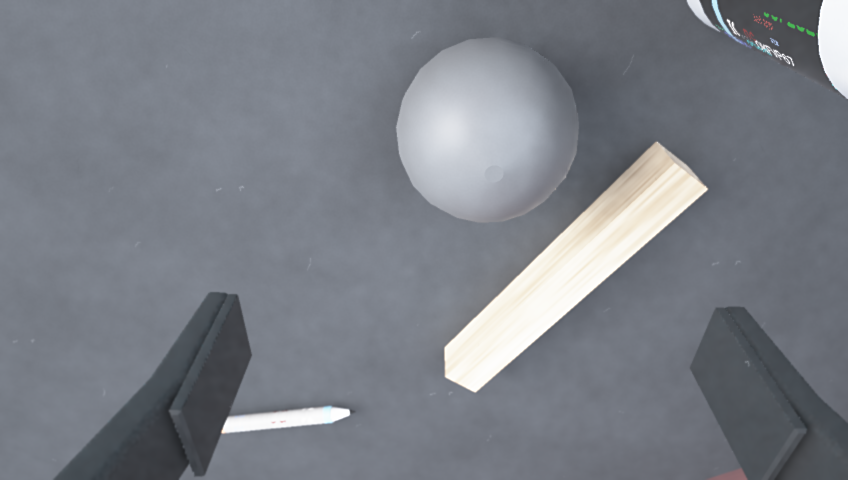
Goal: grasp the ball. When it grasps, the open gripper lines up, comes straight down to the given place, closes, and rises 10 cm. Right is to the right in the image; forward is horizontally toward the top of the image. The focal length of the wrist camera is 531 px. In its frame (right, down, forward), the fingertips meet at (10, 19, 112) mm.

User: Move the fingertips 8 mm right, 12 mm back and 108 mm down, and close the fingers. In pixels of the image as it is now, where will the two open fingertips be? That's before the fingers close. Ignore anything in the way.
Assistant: (354, 158) and (599, 164)

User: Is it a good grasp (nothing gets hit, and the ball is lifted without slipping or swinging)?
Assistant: Yes.

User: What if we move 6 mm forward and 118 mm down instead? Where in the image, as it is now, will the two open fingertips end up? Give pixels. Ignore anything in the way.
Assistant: (333, 104) and (580, 110)

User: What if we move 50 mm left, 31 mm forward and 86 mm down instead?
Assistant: (151, 60) and (456, 68)

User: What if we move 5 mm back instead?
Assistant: (250, 343) and (693, 355)

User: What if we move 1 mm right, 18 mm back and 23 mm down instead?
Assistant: (286, 315) and (649, 325)
